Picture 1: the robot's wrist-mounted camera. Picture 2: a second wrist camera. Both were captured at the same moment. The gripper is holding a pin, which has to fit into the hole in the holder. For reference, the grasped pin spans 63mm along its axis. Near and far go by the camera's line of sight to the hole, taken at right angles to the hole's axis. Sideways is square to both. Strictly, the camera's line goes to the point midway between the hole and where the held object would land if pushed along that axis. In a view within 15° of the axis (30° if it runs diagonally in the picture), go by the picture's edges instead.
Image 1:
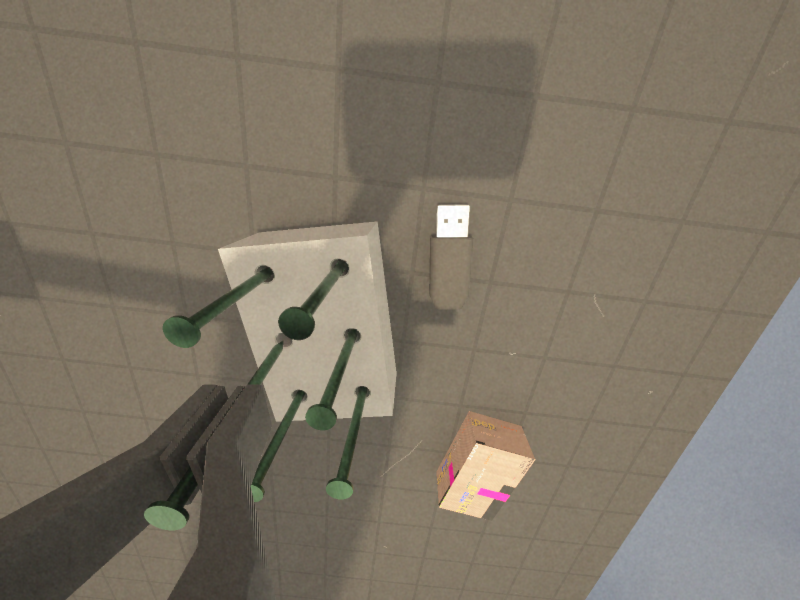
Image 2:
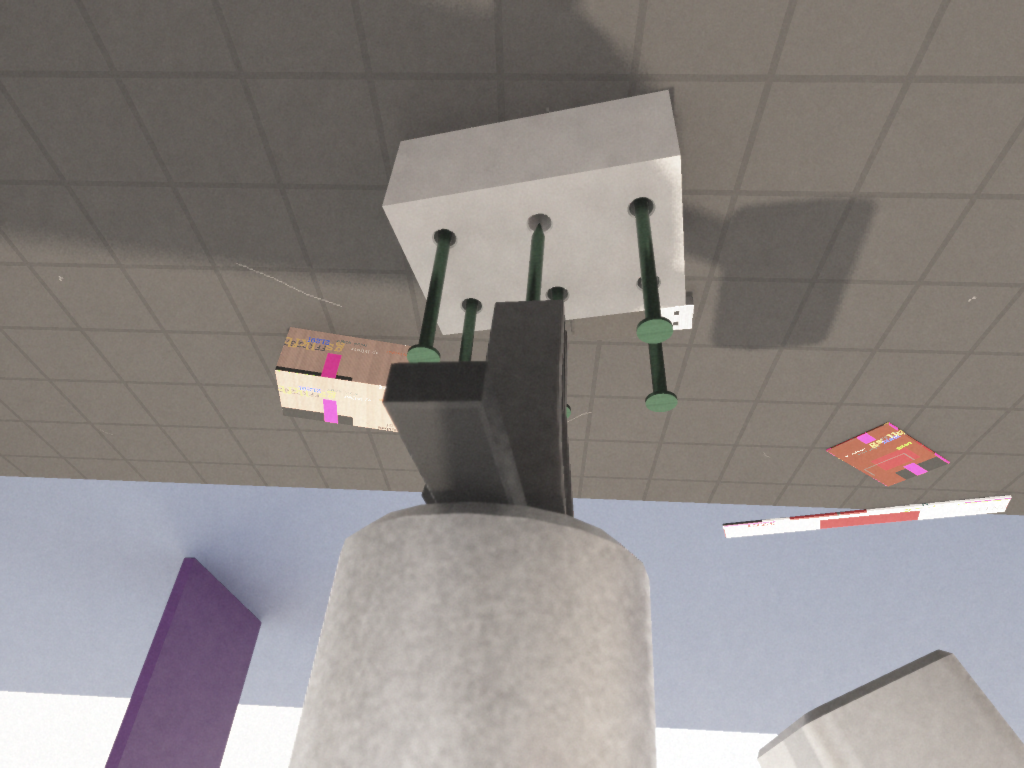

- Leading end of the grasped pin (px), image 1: [282, 341]
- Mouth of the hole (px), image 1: [283, 340]
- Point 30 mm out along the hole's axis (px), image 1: [243, 393]
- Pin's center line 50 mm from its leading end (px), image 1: [205, 457]
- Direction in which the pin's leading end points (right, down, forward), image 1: [0.00, -0.43, 0.90]
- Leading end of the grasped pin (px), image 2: [539, 223]
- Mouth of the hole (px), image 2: [539, 224]
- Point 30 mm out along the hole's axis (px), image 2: [536, 307]
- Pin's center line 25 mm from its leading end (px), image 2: [533, 294]
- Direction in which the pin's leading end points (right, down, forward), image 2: [0.08, -0.81, 0.58]
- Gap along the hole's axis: 0 mm
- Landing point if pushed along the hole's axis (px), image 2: [539, 223]
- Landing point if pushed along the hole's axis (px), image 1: [283, 340]
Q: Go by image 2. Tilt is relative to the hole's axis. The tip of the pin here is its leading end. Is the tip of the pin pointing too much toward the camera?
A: Yes
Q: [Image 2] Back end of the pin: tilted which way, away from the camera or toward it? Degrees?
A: Away from the camera, 2°
